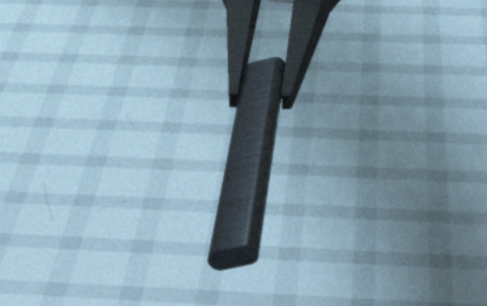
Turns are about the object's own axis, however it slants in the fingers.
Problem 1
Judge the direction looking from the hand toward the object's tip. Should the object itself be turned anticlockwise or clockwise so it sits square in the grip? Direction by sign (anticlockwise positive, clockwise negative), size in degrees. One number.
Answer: 18
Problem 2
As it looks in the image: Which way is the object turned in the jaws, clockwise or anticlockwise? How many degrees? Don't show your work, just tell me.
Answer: anticlockwise, 18 degrees
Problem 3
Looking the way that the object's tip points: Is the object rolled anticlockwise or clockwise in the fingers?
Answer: clockwise
